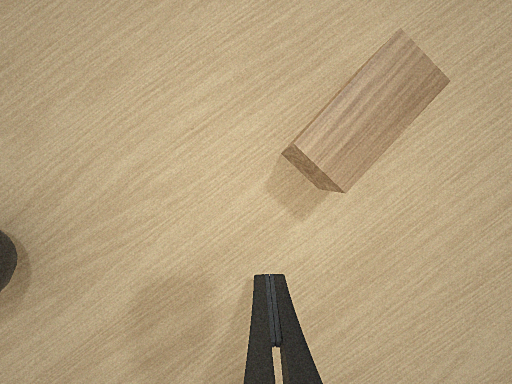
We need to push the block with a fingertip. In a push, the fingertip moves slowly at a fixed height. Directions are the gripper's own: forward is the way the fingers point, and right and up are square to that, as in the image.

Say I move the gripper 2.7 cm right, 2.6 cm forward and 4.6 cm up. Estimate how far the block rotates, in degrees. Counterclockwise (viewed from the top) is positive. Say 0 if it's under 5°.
0

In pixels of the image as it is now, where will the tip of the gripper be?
(324, 169)

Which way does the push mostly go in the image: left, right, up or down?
up
